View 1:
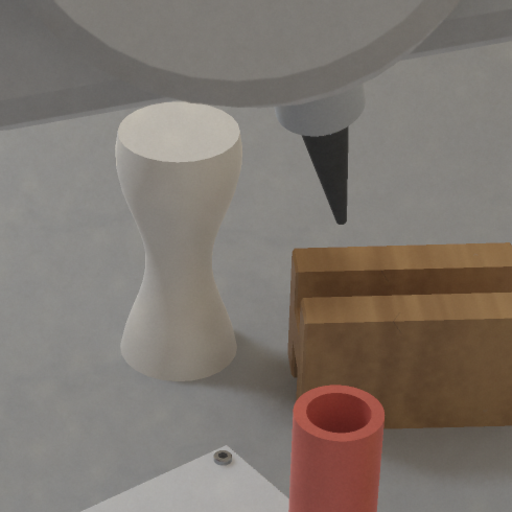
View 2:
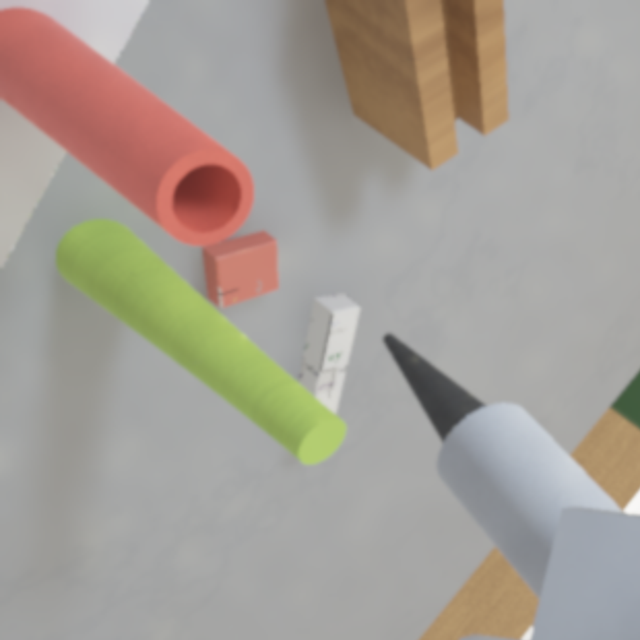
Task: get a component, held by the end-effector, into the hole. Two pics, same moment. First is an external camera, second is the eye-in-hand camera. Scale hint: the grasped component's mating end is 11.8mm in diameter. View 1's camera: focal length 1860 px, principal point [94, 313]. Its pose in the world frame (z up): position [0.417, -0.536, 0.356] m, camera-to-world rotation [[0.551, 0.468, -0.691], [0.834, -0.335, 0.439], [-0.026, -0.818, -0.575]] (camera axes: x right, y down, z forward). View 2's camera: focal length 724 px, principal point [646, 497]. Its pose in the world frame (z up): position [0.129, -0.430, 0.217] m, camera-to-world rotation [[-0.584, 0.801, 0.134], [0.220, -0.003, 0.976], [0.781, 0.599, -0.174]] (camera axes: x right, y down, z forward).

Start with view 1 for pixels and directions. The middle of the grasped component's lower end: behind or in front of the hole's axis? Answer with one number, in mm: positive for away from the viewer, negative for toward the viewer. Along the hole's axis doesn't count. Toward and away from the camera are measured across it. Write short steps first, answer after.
View 1: leading end at [341, 220], hole at [338, 412]
View 2: leading end at [388, 338], hole at [208, 199]
Let g be the gap along the axis, d the offset away from view 1's camera, and s the offset to the right in view 1
s ≈ -2.1 mm
In view 1 it looks 42.5 mm out along the axis: 0.79 g + 0.62 d = 42.5
In view 2 it looks -0.2 mm across the axis (down is positive): -0.86 d + 0.52 s = -0.2
Solving: g = 54.6 mm, d = -1.0 mm
Final answer: -1.0
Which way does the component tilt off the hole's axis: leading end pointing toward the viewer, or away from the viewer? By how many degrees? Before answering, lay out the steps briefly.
If it were straight, the component would be seen about 58° from end-on
It's seen about 44° from end-on
Its rear end leans 58 - 44 = 14° toward the viewer, so its leading end points away from the viewer
Final answer: Away, 14°
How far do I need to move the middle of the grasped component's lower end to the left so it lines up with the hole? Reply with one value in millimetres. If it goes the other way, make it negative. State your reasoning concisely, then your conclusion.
Leading end at [341, 220], hole at [338, 412]
Gap along the axis ≈ 54.7 mm
Pushed straight in, it lands at [329, 414]
Its miss has a component of 8.7 px to the left
Scale that way ≈ 4.22 px/mm
Offset = 8.7 / 4.22 = 2.1 mm
Final answer: -2.1
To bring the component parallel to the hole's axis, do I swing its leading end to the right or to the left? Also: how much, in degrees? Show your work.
Leading end at [341, 220]
30 mm back along its center line: [323, 123]
If it were straight, that would be at [348, 101]
The difference has a component of 23.3 px to the left
At about 4.76 px/mm, that's 23.3 / 4.76 = 4.9 mm
Its rear end leans asin(4.9 / 30) = 9° that way, so its leading end points to the right
Final answer: Left, 9°
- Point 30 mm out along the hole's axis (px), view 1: [345, 310]
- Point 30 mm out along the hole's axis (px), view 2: [306, 276]
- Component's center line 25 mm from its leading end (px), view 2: [454, 412]
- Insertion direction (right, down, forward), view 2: [-0.78, -0.60, 0.17]
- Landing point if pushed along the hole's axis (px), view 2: [201, 192]
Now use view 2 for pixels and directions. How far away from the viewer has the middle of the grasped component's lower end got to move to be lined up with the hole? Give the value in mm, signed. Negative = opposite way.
2.3
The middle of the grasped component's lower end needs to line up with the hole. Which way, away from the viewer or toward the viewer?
Away
